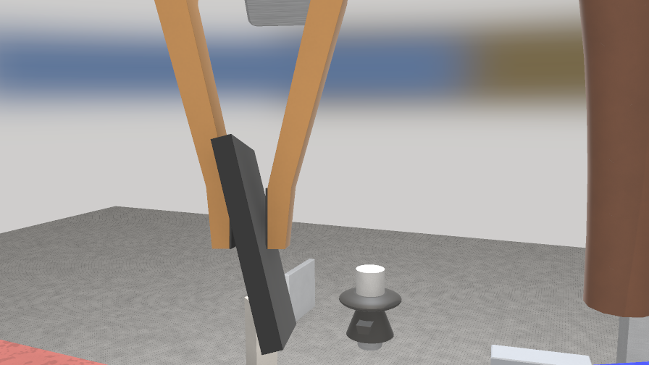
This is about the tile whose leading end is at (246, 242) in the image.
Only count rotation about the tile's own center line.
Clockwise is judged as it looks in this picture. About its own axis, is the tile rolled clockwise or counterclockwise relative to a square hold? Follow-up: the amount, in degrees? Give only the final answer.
counterclockwise, 14°
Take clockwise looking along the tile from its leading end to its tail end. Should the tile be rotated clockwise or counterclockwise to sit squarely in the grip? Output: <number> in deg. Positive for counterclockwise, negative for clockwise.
-14
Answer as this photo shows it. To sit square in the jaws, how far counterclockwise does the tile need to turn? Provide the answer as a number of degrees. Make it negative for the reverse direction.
-14
